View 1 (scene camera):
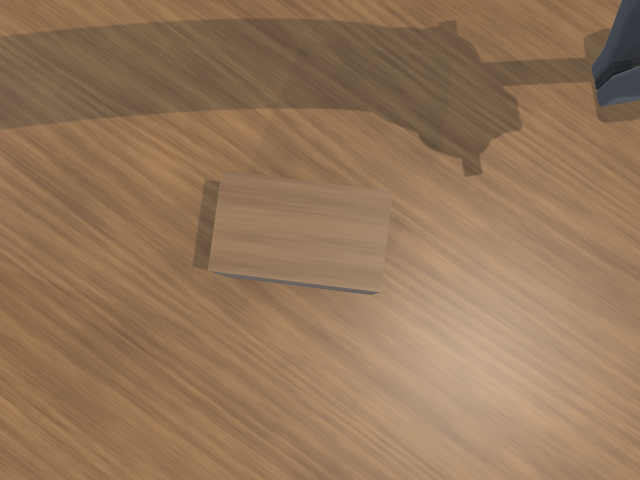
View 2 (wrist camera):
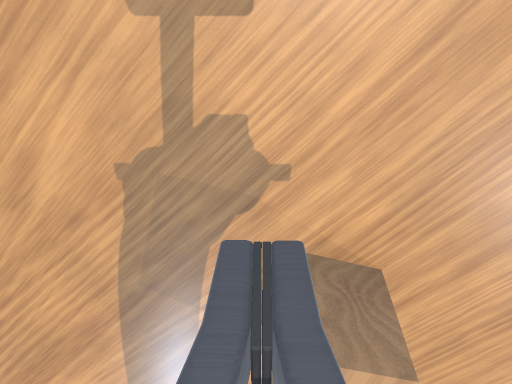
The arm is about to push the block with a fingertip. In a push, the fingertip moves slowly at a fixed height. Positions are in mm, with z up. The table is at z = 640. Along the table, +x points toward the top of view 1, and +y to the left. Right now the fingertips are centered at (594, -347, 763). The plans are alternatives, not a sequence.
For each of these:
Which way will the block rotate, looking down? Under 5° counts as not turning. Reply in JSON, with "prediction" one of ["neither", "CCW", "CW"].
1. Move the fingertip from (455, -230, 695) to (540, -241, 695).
{"prediction": "CCW"}
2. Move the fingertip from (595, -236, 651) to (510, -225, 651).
{"prediction": "CW"}
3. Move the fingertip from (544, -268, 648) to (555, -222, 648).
{"prediction": "CCW"}
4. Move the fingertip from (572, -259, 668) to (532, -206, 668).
{"prediction": "CW"}
